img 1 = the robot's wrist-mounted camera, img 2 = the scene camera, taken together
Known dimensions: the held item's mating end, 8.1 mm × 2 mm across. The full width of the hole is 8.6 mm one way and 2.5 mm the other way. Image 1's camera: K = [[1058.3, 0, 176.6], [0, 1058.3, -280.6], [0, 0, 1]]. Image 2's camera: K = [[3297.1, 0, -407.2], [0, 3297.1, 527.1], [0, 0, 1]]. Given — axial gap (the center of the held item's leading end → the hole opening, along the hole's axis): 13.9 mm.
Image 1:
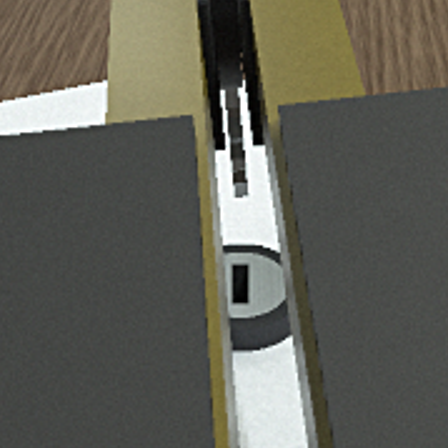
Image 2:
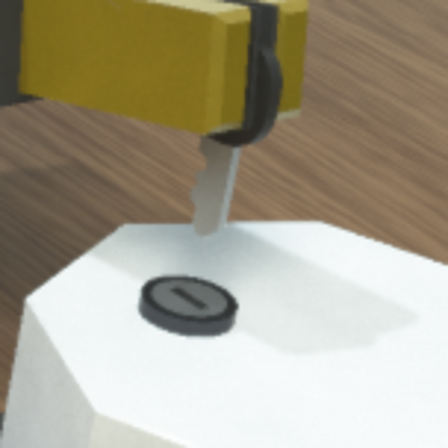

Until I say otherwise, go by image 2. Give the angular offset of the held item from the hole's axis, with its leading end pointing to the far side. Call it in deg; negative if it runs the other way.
-4
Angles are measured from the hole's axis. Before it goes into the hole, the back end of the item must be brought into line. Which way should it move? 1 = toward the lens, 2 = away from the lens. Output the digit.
1
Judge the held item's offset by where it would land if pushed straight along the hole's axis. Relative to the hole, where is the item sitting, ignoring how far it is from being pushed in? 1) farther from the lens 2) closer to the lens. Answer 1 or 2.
2
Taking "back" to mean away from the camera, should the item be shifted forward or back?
back
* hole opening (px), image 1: (240, 283)
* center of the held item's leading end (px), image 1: (241, 191)
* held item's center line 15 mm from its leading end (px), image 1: (231, 96)
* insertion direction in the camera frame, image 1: [0.05, 0.99, 0.14]
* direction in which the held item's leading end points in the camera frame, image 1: [0.10, 0.98, 0.20]
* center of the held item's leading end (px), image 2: (202, 234)
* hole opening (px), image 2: (189, 298)
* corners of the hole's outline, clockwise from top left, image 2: (169, 289), (178, 287), (209, 307), (199, 309)
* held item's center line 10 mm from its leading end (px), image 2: (212, 183)
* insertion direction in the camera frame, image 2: [-0.09, 0.84, 0.53]
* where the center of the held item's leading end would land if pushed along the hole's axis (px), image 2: (188, 300)
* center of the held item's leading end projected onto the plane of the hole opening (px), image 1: (244, 281)
